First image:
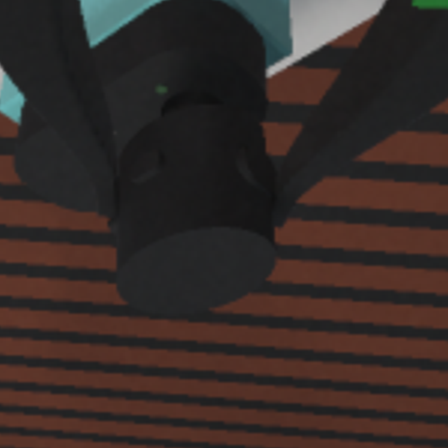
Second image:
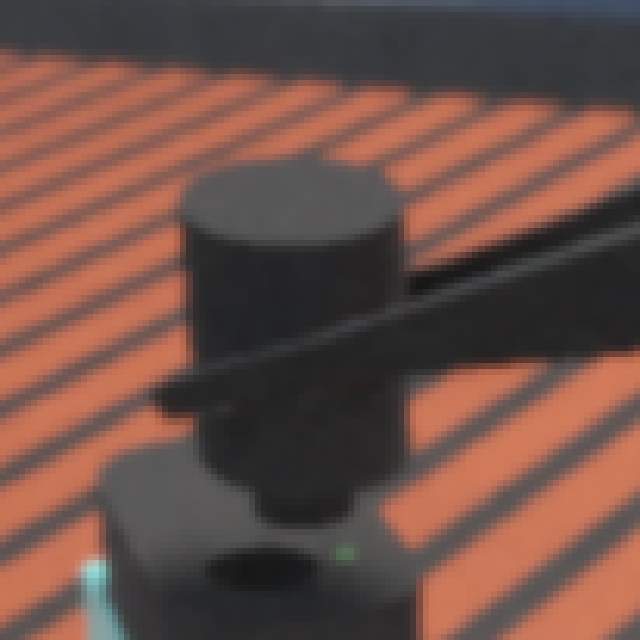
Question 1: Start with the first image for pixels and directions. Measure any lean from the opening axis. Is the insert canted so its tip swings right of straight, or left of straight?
Left

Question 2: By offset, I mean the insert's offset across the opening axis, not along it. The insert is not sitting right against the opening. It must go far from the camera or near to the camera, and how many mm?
Far from the camera, by 4.9 mm.
